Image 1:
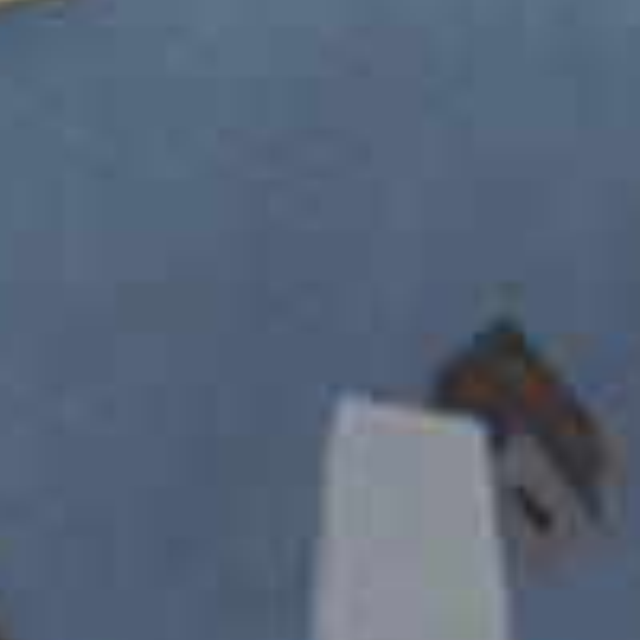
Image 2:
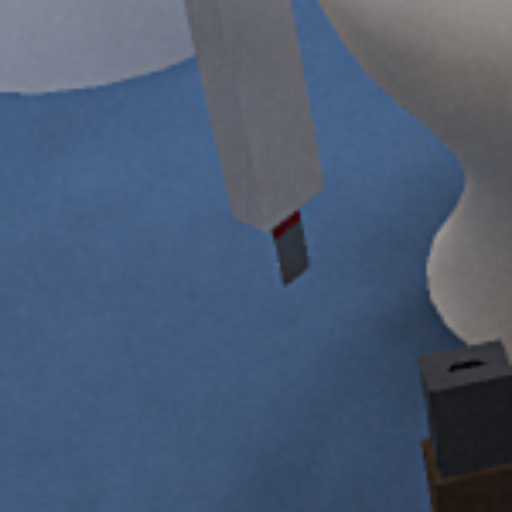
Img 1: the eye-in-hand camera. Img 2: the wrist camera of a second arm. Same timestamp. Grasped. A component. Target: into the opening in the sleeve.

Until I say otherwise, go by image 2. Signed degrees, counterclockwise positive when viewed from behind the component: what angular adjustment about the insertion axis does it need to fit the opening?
-40
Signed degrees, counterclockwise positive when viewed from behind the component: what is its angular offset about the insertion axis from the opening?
+40
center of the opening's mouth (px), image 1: [532, 509]
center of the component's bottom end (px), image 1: [402, 394]
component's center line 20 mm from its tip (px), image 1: [404, 489]
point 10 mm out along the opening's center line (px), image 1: [540, 554]
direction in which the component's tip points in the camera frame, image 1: [0.03, -0.20, 0.98]
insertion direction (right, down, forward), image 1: [0.03, -0.20, 0.98]
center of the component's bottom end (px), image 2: [294, 276]
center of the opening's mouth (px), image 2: [465, 365]
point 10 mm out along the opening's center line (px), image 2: [458, 307]
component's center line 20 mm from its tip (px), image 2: [266, 142]
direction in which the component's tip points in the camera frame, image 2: [0.02, 0.70, 0.71]
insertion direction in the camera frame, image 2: [0.02, 0.70, 0.71]
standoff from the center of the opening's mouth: 18.9 mm
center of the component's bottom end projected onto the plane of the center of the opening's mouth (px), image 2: [317, 388]
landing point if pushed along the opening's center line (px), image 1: [400, 322]
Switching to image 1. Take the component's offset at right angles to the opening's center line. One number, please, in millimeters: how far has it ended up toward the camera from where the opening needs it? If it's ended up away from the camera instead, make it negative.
+17.4 mm
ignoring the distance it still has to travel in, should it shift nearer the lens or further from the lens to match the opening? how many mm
further from the lens, 17.4 mm
